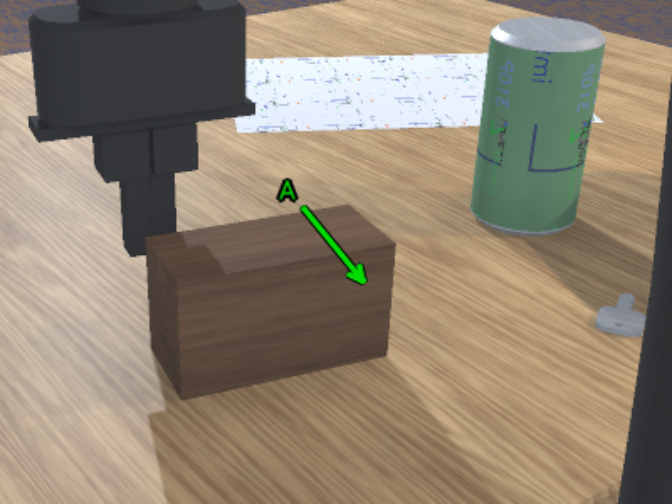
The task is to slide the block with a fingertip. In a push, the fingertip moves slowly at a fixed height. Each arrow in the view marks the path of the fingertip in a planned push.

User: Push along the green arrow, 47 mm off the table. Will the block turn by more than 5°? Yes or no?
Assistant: Yes
